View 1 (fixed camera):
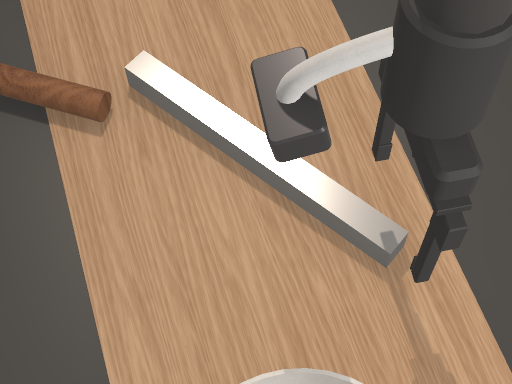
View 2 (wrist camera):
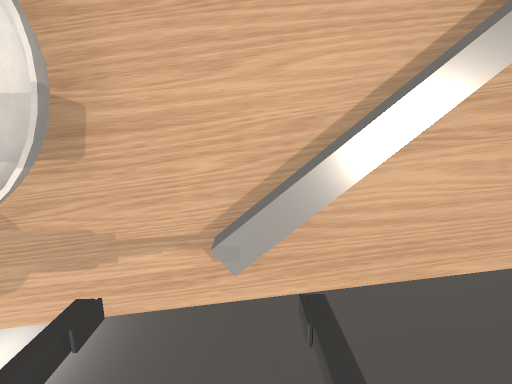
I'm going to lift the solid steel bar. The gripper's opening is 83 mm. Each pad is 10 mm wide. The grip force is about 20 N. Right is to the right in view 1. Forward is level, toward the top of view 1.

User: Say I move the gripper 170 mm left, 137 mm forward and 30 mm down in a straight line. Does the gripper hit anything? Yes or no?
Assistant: No
